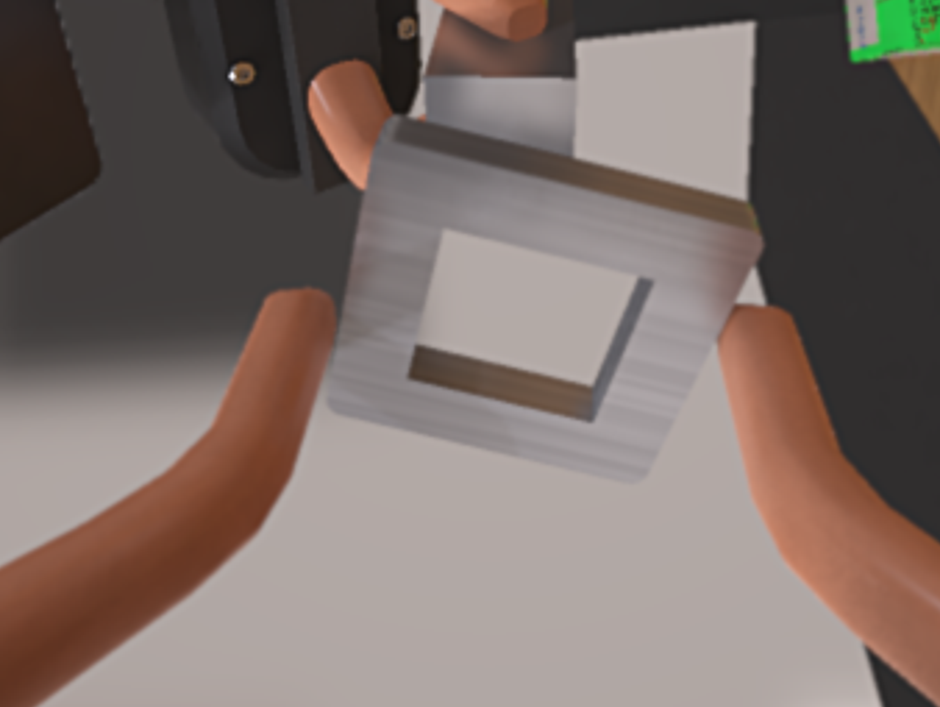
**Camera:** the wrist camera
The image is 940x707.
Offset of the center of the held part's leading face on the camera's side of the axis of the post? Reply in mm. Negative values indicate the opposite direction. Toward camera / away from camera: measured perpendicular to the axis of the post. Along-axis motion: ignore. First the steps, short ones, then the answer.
Leading end at [526, 297], post at [500, 143]
Gap along the axis ≈ 24.8 mm
Pushed straight on, it lands at [531, 171]
Its miss has a component of 25.1 px away from the camera
Scale that way ≈ 6.44 px/mm
Offset = 25.1 / 6.44 = 3.9 mm
Answer: -3.9
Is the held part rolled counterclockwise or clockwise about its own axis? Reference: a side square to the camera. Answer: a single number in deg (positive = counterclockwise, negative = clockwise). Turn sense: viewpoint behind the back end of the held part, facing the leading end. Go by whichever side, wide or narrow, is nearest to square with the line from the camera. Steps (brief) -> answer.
Across its leading end, its midline runs from [358, 256] to [692, 337]
Square to the camera, that would run from [357, 280] to [700, 315]
So it's rolled about 10° clockwise
Answer: -10
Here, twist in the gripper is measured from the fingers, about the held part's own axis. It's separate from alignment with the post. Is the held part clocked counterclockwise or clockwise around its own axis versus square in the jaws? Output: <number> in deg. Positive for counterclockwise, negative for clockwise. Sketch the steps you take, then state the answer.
Across its leading end, its midline runs from [358, 256] to [692, 337]
Square in the fingers, that would run from [357, 288] to [701, 307]
So it's rolled about 14° clockwise
Answer: -14
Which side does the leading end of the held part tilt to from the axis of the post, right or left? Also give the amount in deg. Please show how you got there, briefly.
Leading end at [526, 297]
10 mm back along its center line: [520, 366]
If it were straight, that would be at [524, 367]
The difference has a component of 3.8 px left
At about 10.38 px/mm, that's 3.8 / 10.38 = 0.4 mm
Its back end leans asin(0.4 / 10) = 2° that way, so its leading end points right
Answer: right, 2°
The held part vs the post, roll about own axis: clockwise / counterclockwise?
clockwise
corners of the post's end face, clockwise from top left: [423, 76], [577, 78], [571, 206], [430, 202]
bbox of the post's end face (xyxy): [423, 76, 577, 206]
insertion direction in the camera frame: [0.06, -0.51, 0.86]
